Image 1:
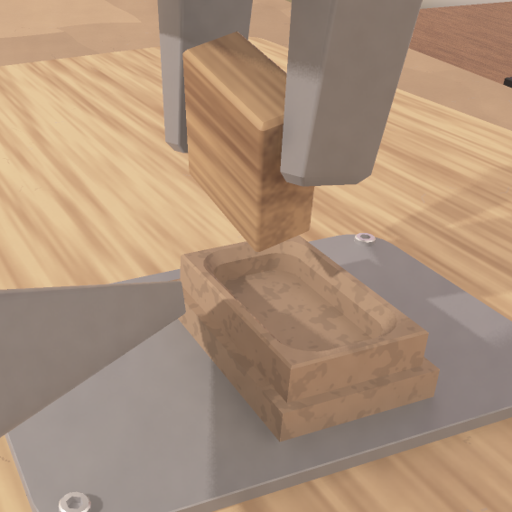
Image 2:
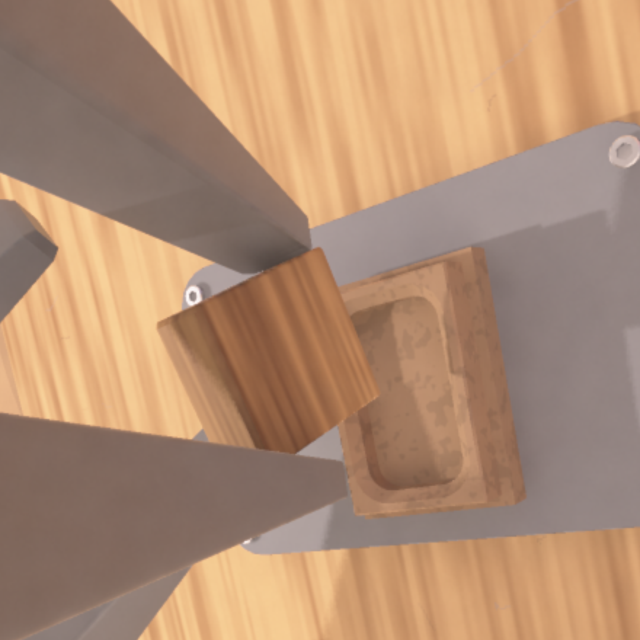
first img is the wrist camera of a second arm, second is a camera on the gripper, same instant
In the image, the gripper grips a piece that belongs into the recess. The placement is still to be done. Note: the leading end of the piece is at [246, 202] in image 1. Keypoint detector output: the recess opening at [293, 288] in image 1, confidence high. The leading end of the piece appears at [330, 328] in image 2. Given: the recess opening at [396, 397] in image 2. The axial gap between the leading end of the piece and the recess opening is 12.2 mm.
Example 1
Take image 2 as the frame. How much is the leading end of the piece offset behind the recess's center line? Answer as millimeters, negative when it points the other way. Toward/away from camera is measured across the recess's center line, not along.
3.8
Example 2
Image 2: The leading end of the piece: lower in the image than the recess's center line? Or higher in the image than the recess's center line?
Higher
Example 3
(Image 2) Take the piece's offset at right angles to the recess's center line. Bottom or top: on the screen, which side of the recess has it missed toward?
top
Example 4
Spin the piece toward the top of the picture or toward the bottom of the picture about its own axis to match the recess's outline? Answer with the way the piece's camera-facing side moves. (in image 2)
Down
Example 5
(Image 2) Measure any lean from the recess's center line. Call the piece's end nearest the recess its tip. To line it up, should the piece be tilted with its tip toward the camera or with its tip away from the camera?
Tilt it 11° with its tip away from the camera.
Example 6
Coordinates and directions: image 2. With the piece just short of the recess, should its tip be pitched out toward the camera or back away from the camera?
Back away from the camera
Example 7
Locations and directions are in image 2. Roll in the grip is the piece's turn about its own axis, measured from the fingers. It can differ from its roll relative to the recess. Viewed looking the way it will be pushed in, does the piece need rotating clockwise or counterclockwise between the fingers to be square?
counterclockwise
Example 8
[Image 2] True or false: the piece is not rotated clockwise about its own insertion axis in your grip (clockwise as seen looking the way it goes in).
False
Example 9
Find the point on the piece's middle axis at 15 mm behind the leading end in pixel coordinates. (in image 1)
[247, 139]
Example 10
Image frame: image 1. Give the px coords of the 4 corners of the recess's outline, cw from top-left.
[205, 258], [288, 241], [395, 324], [298, 349]
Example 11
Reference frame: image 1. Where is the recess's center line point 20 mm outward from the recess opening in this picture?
[303, 187]
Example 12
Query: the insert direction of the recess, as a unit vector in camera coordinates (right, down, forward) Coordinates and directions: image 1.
[0.03, 0.88, 0.48]
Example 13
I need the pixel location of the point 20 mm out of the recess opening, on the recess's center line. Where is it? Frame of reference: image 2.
[336, 411]
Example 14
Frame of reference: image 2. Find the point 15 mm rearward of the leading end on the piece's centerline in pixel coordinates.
[270, 363]
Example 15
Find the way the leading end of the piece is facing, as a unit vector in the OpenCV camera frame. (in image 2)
[0.65, -0.48, 0.59]
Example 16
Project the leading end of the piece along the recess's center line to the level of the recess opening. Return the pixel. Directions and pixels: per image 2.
[367, 325]
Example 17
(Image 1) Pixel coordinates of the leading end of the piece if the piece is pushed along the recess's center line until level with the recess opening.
[242, 259]
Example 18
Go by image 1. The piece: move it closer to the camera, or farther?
Closer
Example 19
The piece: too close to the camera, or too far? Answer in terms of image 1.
Too far
